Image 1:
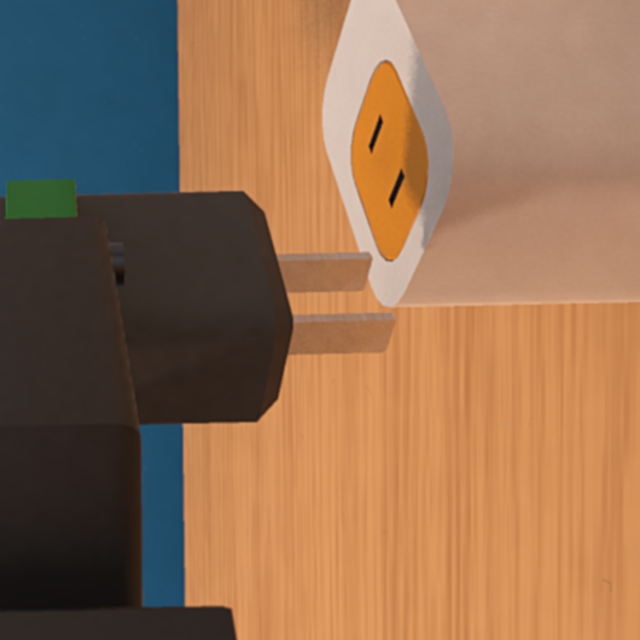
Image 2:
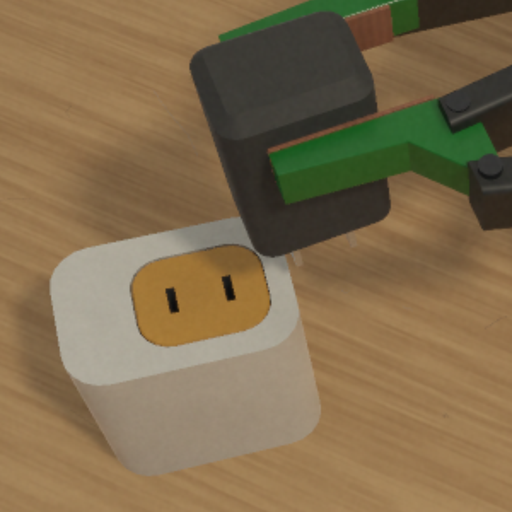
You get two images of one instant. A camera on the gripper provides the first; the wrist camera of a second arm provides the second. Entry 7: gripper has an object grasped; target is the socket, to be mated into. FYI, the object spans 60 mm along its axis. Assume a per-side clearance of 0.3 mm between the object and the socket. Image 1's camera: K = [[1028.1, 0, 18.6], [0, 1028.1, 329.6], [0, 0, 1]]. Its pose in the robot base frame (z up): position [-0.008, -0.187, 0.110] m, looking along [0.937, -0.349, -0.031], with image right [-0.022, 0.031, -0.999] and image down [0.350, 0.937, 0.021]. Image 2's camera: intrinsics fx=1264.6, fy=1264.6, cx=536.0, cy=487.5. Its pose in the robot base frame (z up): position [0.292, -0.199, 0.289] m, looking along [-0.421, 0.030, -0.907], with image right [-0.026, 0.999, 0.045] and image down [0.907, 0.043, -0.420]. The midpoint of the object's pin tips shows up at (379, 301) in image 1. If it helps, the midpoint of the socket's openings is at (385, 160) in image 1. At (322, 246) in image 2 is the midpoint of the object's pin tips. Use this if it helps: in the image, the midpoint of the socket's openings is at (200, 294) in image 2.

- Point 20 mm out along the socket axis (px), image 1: (261, 162)
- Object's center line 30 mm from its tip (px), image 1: (166, 306)
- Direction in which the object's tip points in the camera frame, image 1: [1.00, -0.02, -0.02]
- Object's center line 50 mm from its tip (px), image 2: (287, 98)
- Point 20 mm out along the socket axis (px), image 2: (182, 241)
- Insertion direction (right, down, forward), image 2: [-0.05, 0.42, 0.91]
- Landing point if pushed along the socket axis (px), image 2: (326, 267)
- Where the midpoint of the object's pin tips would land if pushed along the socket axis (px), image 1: (437, 300)
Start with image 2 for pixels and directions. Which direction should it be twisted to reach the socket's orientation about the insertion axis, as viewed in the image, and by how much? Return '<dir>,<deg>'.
clockwise,7
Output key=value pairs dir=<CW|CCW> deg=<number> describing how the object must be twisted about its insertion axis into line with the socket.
dir=CW deg=7
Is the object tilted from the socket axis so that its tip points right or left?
Right
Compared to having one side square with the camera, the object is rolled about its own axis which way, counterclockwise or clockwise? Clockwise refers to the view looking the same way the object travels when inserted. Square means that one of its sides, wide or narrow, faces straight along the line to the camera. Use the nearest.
Counterclockwise
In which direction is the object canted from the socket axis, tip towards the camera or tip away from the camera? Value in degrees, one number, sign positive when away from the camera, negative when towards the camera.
2
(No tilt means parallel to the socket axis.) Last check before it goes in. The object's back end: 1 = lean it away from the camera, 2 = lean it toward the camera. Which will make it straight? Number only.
1
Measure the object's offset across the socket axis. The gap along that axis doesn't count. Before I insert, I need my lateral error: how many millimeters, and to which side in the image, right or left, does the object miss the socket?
28.8 mm, right
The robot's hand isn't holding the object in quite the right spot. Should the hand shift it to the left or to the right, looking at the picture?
It should shift it to the left.
